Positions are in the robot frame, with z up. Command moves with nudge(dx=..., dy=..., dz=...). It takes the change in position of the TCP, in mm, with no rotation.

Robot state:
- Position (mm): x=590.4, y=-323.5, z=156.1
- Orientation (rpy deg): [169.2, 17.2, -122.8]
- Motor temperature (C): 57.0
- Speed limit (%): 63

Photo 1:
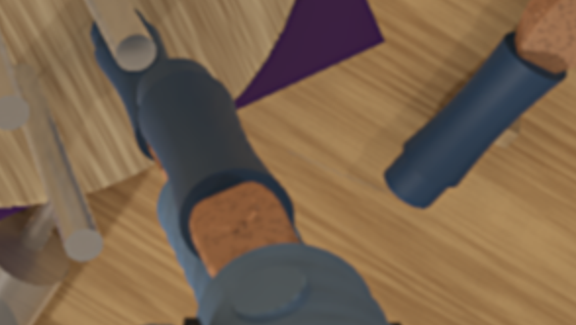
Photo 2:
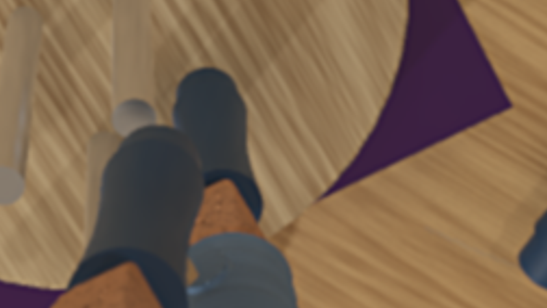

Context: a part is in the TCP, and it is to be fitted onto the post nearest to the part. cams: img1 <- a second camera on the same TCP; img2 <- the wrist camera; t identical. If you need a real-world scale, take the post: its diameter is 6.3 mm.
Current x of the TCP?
590.4 mm
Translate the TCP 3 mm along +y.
nudge(dx=0.0, dy=3.0, dz=0.0)
